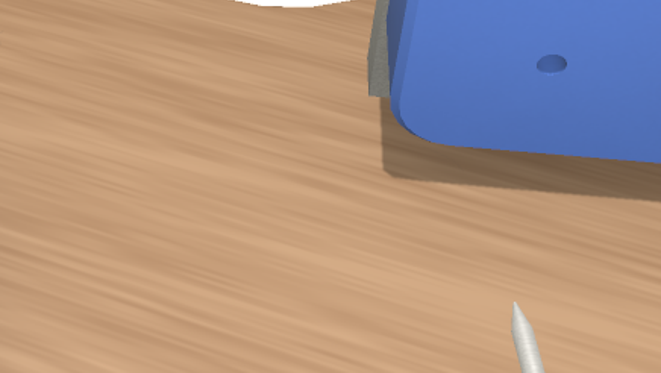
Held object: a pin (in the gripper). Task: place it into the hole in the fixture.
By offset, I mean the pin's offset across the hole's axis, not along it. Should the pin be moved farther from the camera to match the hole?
Yes
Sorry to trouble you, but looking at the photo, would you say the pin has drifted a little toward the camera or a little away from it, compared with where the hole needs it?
toward
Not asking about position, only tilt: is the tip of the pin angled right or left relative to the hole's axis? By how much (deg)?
left, 7°
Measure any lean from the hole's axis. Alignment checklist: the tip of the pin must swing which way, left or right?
right
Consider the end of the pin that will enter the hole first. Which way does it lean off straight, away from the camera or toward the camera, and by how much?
Toward the camera, 5°
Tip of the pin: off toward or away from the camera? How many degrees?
Toward, 5°
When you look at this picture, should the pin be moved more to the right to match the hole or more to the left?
right
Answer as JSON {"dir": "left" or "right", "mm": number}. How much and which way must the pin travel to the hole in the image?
{"dir": "right", "mm": 8.8}
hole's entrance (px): [551, 64]
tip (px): [514, 302]
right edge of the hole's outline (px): [566, 62]
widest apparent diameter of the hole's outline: 30 px
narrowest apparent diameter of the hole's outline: 20 px
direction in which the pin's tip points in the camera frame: [0.00, -0.69, 0.72]
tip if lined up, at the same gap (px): [598, 321]
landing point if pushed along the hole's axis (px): [482, 48]
